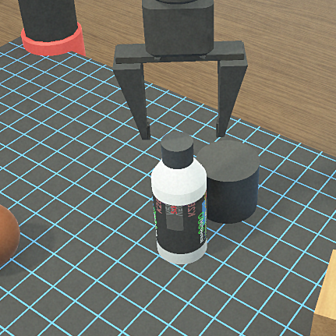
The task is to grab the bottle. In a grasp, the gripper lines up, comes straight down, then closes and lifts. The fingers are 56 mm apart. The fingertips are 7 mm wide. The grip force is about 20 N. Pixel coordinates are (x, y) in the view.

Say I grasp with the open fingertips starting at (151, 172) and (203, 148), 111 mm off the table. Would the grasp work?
Yes
